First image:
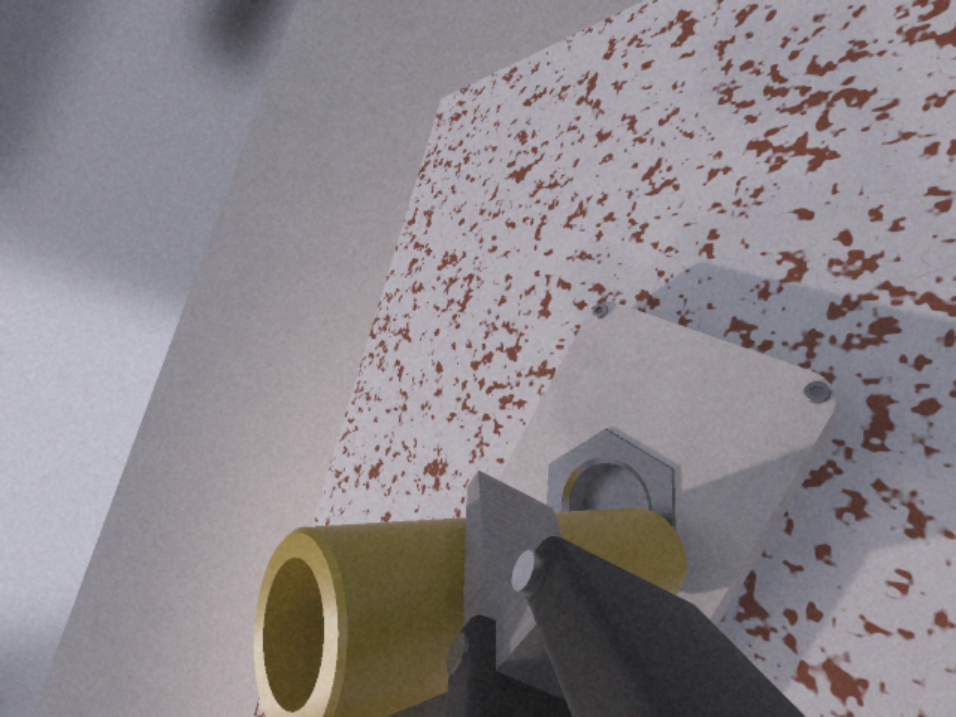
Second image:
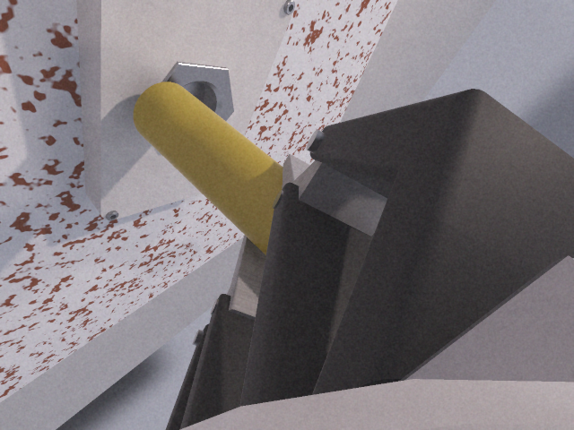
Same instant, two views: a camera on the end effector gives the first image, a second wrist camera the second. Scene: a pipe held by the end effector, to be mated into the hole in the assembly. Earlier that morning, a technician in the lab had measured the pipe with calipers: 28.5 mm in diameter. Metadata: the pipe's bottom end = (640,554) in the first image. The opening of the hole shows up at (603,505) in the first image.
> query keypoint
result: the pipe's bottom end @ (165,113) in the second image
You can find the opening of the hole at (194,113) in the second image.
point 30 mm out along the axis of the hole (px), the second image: (230,149)
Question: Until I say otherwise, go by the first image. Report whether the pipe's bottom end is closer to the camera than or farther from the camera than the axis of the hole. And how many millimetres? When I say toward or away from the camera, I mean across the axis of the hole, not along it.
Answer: 14.5 mm closer
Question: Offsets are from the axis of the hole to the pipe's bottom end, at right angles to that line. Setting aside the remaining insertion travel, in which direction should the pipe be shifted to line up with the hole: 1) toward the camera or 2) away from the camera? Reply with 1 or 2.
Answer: 2
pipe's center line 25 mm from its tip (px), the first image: (600,563)
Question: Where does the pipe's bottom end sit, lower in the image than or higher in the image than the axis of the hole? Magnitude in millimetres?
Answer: 14.9 mm lower
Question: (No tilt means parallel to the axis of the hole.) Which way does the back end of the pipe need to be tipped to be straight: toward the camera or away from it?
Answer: The back end needs to be tipped toward the camera.
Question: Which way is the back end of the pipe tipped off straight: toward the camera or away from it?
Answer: The back end is tipped away from the camera.
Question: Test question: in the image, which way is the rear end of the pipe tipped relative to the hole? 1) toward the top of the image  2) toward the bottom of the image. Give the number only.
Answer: 2
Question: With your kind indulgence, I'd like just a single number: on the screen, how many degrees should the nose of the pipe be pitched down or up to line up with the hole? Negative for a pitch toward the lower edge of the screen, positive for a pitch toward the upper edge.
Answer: -4°
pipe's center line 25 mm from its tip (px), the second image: (199,143)
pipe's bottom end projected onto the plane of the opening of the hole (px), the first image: (647,554)
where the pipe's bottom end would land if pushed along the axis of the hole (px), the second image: (158,106)
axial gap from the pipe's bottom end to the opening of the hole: 5.5 mm
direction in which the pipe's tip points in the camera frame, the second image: [-0.72, -0.62, 0.31]
